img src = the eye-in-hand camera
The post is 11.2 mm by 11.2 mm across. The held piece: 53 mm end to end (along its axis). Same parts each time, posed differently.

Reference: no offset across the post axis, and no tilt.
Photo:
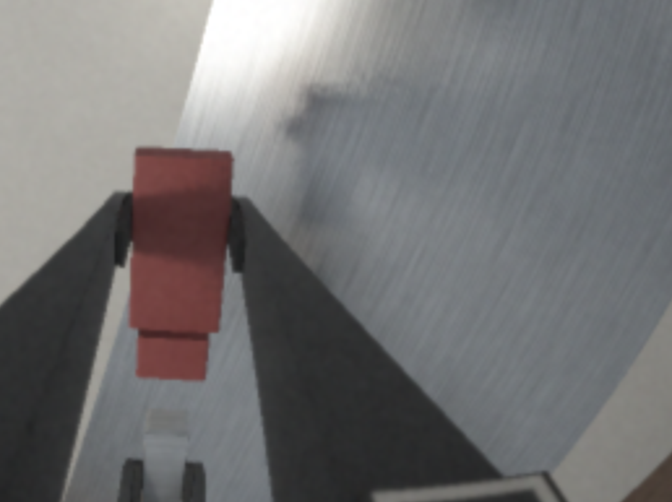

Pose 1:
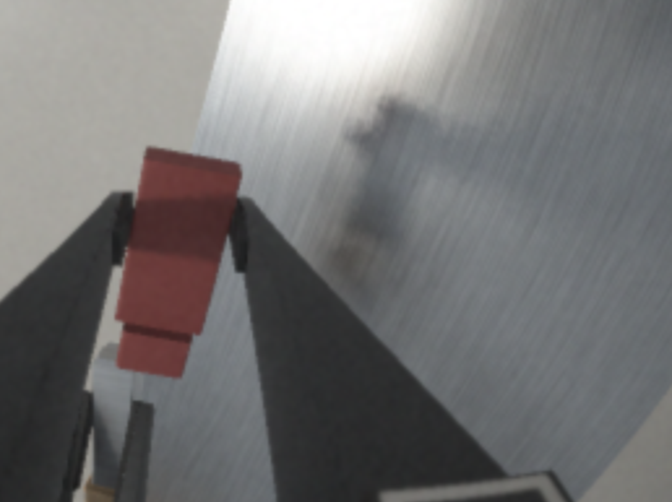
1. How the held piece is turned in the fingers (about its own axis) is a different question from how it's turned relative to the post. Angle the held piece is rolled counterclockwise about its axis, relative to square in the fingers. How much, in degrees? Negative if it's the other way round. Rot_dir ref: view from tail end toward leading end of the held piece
0
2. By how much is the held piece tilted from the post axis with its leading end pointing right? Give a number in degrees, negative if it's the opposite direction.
-8
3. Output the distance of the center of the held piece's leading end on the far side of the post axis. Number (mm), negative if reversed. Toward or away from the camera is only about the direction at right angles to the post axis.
-7.9
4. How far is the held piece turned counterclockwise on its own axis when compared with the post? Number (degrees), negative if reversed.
+12
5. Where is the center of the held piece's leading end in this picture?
(150, 354)
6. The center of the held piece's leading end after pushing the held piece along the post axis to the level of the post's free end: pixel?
(150, 369)

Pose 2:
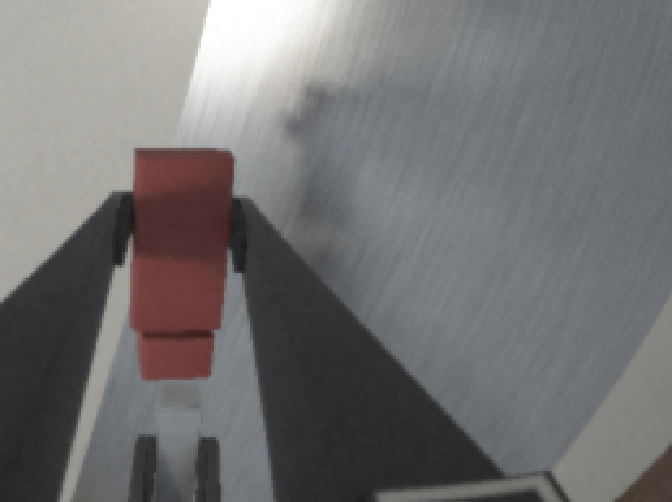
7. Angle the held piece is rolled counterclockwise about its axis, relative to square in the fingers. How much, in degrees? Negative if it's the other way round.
+9
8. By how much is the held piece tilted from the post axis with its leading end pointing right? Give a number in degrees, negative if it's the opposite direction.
-1
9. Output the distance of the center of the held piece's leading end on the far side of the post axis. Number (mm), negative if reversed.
-1.2
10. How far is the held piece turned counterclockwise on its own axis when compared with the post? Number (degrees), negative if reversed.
+9
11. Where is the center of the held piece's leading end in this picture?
(171, 362)
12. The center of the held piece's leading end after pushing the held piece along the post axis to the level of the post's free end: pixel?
(170, 394)

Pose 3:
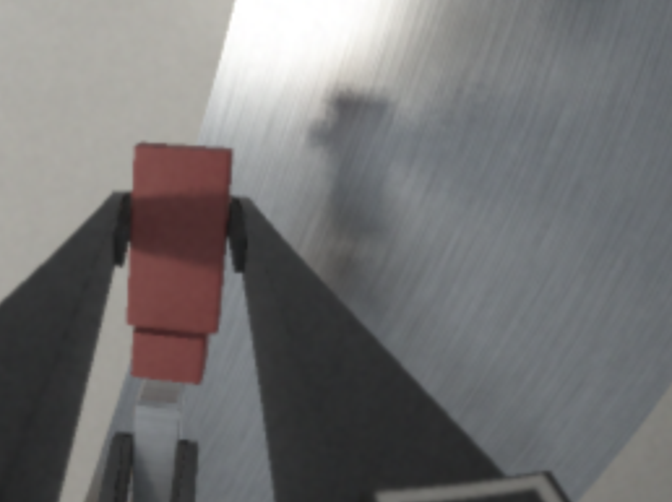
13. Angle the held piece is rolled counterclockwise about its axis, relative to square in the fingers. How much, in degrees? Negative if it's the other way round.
-7
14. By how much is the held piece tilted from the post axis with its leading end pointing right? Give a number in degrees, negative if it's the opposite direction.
0
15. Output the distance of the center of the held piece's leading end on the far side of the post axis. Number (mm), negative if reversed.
-0.7
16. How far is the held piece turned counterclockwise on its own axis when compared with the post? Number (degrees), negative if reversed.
-1
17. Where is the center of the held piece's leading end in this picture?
(170, 366)
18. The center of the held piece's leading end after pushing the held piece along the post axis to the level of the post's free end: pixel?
(168, 393)

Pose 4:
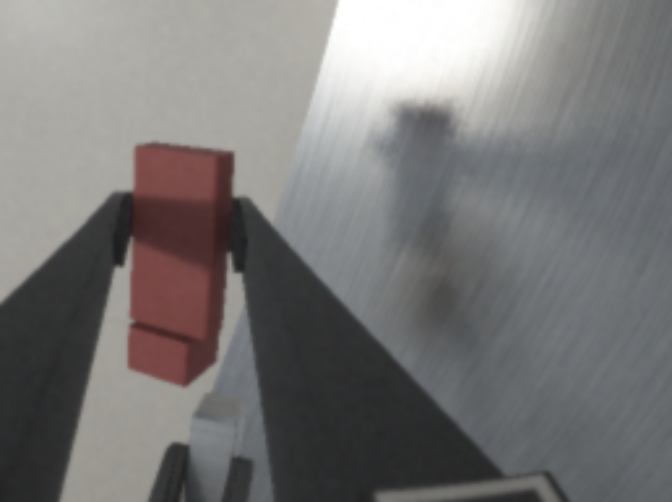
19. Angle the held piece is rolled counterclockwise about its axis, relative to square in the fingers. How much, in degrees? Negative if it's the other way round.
-29
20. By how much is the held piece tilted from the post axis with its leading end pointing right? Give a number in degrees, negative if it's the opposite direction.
0
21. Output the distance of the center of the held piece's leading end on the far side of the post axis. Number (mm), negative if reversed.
+3.1
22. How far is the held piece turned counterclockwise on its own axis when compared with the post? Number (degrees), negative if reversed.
-11
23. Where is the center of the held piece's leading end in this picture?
(172, 365)
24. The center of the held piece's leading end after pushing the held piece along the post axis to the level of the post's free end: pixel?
(170, 394)

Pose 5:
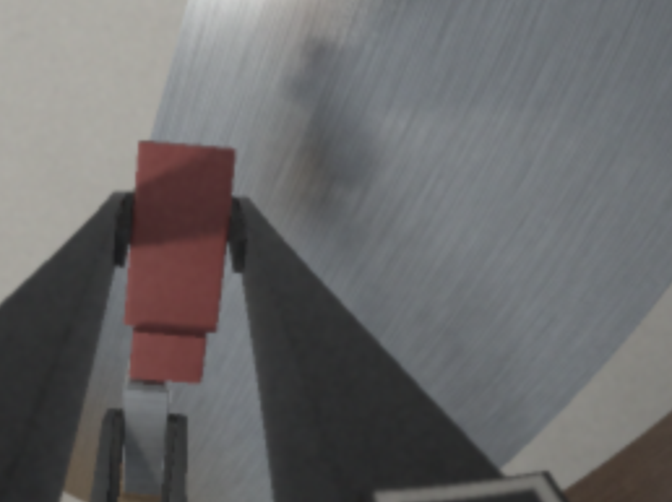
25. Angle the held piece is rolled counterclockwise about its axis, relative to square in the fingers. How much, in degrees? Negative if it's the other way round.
0
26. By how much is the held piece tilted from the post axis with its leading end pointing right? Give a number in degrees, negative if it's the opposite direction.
-3
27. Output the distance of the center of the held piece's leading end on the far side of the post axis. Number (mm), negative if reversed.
-3.8
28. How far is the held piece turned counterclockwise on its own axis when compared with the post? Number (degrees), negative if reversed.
+2
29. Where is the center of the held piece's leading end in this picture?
(165, 367)
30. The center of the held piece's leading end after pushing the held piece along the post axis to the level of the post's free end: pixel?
(165, 383)

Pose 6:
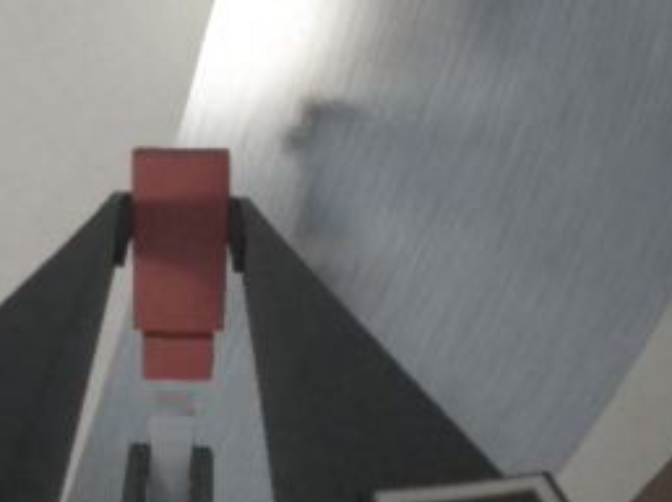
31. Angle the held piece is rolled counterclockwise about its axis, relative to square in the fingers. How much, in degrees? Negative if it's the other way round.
0
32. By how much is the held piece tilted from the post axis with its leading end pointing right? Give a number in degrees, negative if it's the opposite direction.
+2
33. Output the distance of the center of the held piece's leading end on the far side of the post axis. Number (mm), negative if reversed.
-1.7
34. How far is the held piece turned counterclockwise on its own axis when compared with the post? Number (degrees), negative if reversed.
0
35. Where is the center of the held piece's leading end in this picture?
(177, 363)
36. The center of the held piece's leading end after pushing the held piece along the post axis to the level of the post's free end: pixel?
(174, 403)

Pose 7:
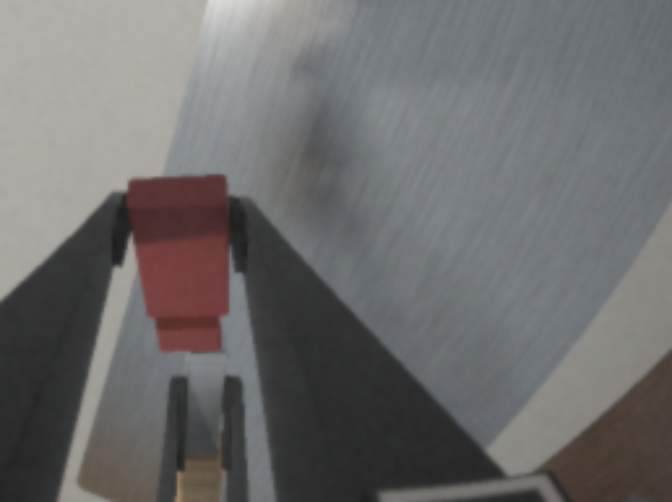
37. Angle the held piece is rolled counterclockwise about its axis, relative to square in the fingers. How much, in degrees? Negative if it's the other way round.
+2
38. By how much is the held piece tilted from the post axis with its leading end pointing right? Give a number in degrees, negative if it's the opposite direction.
+4
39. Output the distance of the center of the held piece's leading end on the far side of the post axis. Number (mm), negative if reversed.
-6.3
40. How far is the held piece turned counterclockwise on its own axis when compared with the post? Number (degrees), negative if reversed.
-1
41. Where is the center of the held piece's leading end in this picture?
(190, 325)
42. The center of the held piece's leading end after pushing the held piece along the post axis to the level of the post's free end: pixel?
(189, 352)
